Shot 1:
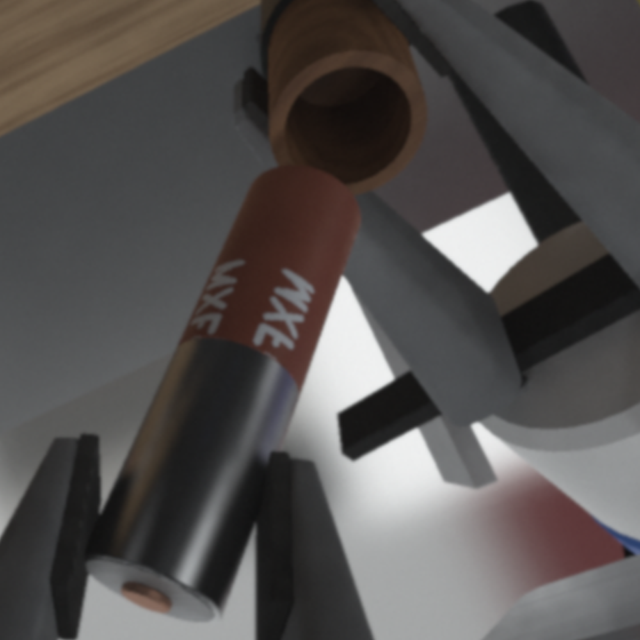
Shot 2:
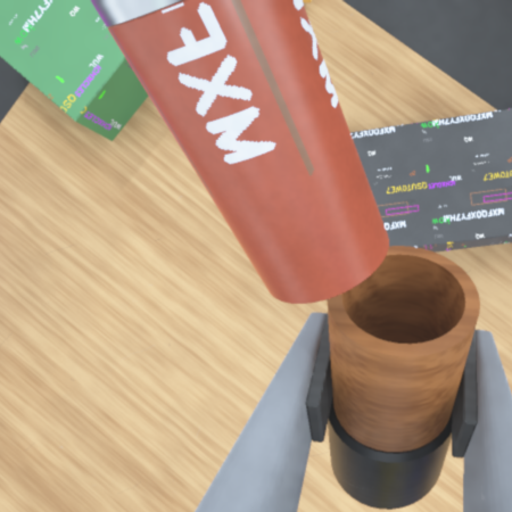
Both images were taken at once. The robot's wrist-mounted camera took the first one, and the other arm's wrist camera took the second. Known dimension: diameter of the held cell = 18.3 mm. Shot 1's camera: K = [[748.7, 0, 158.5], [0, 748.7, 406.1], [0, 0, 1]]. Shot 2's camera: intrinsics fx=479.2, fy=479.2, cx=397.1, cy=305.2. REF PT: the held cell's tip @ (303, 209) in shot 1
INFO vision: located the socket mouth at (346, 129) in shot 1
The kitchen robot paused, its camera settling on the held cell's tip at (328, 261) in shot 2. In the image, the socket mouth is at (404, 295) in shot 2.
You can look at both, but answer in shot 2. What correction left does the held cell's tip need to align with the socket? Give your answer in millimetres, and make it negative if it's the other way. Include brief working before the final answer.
Tip at (328, 261), socket at (404, 295)
Gap along the axis ≈ 7.4 mm
Pushed straight in, it lands at (330, 297)
Its miss has a component of 74.0 px left
Scale that way ≈ 6.54 px/mm
Offset = 74.0 / 6.54 = 11.3 mm
=> -11.3
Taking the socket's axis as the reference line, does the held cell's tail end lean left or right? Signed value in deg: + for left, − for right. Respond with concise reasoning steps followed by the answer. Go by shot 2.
Tip at (328, 261)
30 mm back along its center line: (216, 29)
If it were straight, that would be at (314, 24)
The difference has a component of 107.2 px left
At about 10.39 px/mm, that's 107.2 / 10.39 = 10.3 mm
Its tail end leans asin(10.3 / 30) = 20° that way, so its tip points right
=> 20
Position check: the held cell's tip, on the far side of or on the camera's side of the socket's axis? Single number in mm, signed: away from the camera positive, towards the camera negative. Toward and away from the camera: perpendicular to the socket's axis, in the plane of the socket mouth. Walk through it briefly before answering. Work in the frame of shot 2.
Shot 2: tip at (328, 261), socket at (404, 295)
Shot 1: tip at (303, 209), socket at (346, 129)
Let g be the gap along the axis, d the offset away from shot 2's camera, and s the offset to the right in shot 2
s ≈ -11.3 mm
In shot 2 it looks 3.6 mm out along the axis: 0.7 g + 0.71 d + 0.08 s = 3.6
In shot 1 it looks 10.2 mm out along the axis: 0.47 g - 0.7 d - 0.54 s = 10.2
Solving: g = 7.4 mm, d = -0.9 mm
=> -0.9
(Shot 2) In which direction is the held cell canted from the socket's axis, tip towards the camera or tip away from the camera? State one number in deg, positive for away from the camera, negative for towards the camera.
-7
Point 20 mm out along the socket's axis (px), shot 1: (358, 200)
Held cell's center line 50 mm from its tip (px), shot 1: (192, 483)
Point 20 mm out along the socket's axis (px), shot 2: (416, 183)
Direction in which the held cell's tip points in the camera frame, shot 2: [0.29, 0.72, 0.63]
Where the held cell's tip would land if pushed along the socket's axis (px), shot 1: (301, 184)
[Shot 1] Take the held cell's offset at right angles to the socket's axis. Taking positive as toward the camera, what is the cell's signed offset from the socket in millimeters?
-8.2 mm
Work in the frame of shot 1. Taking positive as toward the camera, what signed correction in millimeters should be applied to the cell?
+8.2 mm
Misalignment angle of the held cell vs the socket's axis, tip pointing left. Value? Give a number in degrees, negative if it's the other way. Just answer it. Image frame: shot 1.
-19
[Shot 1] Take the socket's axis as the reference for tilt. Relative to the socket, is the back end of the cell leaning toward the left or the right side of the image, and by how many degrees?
Toward the left side, 19 degrees
